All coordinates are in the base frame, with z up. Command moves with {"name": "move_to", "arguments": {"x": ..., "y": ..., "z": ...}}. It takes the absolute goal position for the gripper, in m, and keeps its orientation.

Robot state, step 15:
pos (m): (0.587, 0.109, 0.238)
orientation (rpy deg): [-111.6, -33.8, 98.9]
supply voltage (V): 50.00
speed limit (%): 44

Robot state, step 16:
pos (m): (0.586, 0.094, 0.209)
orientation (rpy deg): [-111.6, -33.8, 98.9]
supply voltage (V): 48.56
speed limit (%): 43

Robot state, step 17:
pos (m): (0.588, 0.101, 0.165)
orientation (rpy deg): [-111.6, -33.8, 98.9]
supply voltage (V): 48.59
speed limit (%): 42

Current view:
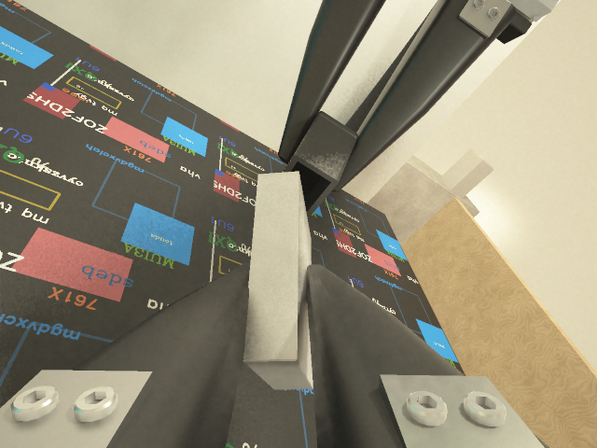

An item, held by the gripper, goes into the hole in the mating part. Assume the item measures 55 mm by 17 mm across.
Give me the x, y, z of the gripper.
(0.588, 0.101, 0.165)
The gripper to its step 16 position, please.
{"name": "move_to", "arguments": {"x": 0.586, "y": 0.094, "z": 0.209}}
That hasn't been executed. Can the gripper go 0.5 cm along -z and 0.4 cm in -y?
{"name": "move_to", "arguments": {"x": 0.588, "y": 0.097, "z": 0.160}}
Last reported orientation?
[-111.6, -33.8, 98.9]
